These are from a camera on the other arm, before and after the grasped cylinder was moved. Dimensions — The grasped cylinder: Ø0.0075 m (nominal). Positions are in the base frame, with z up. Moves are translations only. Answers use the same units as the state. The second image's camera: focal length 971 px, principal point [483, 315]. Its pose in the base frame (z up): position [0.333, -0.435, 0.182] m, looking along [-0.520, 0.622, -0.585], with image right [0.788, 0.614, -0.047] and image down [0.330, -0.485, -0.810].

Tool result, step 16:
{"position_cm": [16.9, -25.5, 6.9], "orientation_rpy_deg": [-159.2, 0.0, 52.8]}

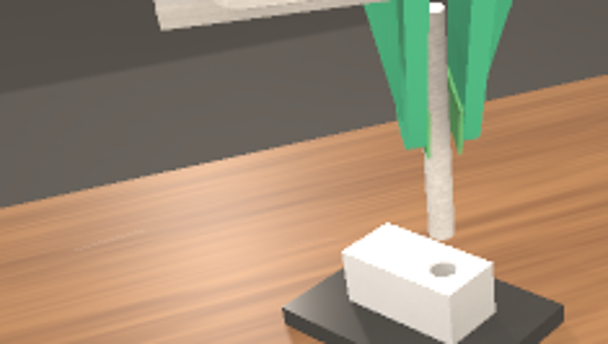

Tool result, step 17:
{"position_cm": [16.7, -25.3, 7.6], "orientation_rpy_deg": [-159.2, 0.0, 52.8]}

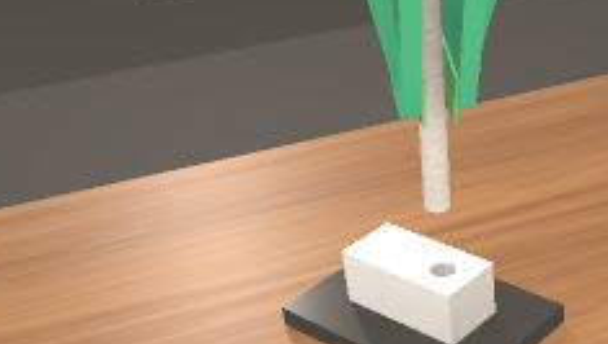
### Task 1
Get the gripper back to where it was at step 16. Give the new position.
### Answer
[16.9, -25.5, 6.9]
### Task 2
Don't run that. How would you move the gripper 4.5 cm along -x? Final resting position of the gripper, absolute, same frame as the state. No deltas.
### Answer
[12.2, -25.3, 7.6]
